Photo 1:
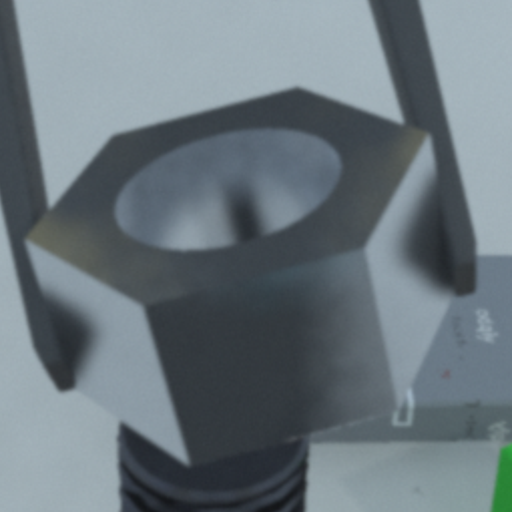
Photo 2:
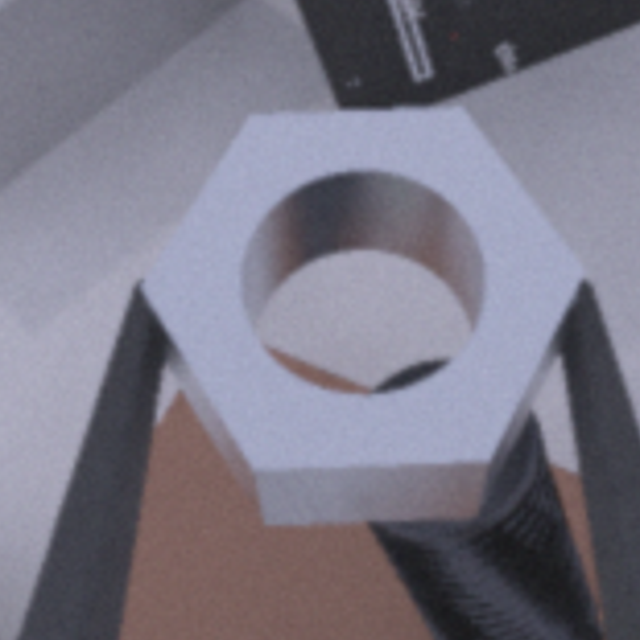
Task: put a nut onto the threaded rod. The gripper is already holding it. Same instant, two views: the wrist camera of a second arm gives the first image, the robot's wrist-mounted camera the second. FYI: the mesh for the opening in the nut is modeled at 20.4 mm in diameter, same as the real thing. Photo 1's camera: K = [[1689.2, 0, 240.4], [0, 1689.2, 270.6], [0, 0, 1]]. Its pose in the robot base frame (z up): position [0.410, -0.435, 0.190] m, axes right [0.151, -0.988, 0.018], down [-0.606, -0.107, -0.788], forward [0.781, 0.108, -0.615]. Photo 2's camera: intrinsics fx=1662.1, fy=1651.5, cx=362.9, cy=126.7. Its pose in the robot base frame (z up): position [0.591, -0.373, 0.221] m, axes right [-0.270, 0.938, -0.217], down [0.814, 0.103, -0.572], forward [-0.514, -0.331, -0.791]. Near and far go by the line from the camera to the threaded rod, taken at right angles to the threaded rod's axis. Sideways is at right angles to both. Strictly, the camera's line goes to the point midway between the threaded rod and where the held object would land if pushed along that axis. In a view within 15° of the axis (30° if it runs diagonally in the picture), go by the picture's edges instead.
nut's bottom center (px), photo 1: [266, 341]
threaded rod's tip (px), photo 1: [213, 427]
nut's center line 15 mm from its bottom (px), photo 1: [232, 205]
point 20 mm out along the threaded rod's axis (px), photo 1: [215, 269]
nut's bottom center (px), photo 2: [363, 350]
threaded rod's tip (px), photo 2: [439, 444]
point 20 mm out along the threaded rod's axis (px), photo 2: [398, 348]
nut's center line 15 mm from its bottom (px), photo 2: [363, 287]
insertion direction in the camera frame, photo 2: [0.22, 0.57, 0.79]
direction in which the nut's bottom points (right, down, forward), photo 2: [0.00, 0.48, 0.88]
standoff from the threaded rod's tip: 13.8 mm
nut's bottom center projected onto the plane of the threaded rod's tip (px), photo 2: [393, 415]
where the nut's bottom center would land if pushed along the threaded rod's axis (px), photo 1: [262, 448]

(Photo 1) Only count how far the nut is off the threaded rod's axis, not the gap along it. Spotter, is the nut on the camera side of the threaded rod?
Yes

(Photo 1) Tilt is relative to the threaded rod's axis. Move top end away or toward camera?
toward

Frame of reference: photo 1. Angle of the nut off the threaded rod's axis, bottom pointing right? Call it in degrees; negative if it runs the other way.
13

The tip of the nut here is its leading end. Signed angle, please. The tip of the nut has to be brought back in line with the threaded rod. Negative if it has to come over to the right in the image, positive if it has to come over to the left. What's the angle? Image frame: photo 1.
13°

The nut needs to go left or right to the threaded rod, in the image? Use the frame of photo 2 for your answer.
Right

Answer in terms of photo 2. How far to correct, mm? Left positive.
-2.9 mm
